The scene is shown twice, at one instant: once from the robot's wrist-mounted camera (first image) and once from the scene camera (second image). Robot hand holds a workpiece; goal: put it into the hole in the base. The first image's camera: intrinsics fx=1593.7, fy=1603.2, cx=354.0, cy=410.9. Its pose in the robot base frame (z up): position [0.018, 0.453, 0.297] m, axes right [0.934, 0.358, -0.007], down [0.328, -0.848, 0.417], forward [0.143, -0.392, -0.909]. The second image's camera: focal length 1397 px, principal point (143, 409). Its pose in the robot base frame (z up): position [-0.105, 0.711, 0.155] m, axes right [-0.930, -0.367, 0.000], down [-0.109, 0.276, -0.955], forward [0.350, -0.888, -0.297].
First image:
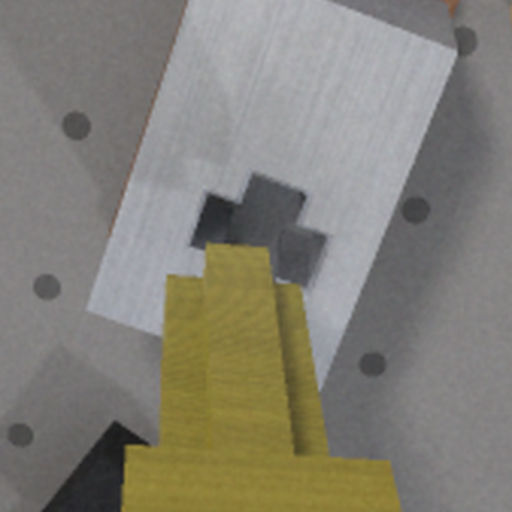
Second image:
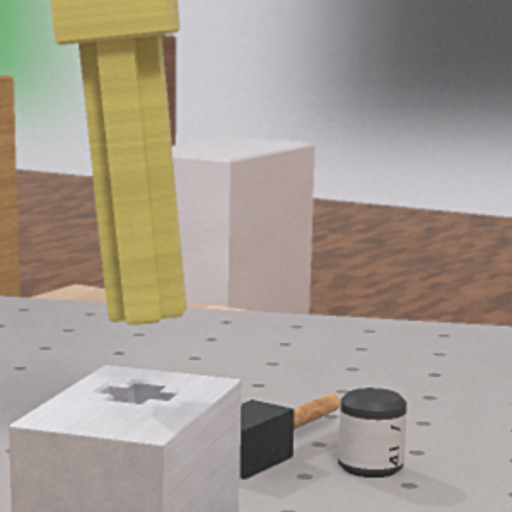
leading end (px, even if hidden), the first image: (231, 305)
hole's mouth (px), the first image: (257, 242)
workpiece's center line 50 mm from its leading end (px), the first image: (241, 459)
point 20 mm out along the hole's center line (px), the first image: (249, 284)
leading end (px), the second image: (148, 317)
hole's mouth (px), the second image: (137, 391)
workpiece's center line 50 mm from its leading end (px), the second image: (129, 132)
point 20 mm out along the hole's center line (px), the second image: (137, 320)
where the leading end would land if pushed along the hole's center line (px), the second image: (148, 387)
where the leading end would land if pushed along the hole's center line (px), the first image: (240, 261)
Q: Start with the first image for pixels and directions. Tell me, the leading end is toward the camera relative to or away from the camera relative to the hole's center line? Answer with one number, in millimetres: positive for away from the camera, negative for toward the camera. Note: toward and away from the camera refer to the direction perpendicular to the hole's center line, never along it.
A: 4
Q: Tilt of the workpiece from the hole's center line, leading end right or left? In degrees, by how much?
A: left, 6.1°
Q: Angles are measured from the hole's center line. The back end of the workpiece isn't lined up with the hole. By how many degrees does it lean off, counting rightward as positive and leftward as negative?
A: +6.1°
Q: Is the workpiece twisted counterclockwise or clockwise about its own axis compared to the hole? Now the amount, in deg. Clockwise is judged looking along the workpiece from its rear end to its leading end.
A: counterclockwise, 14.2°
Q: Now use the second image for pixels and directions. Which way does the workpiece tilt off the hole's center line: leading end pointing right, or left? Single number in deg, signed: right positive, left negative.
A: 5.8
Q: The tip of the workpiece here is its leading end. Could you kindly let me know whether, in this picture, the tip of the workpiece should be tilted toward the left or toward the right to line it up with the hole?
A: The tip should be tilted toward the left.
